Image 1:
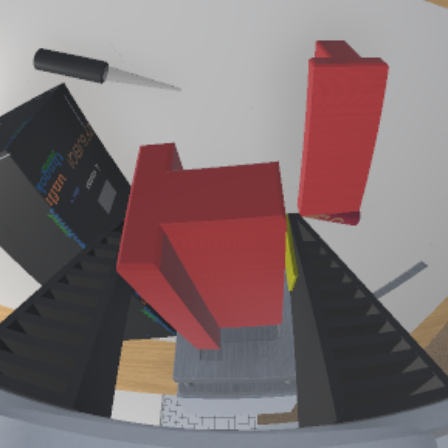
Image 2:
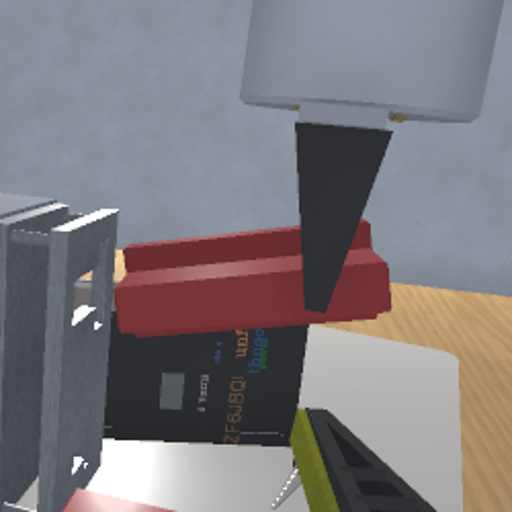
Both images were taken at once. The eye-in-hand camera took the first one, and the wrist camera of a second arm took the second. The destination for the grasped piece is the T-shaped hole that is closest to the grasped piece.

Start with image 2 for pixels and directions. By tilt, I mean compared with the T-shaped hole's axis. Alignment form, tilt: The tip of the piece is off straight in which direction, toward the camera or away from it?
The tip is off straight by 2° toward the camera.

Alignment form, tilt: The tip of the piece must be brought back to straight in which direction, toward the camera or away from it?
The tip must be brought back 2° away from the camera.

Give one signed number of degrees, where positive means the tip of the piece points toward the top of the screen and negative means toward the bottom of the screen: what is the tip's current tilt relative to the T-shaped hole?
-14

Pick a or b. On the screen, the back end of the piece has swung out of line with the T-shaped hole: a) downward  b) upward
b

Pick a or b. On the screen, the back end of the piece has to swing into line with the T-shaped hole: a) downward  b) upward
a
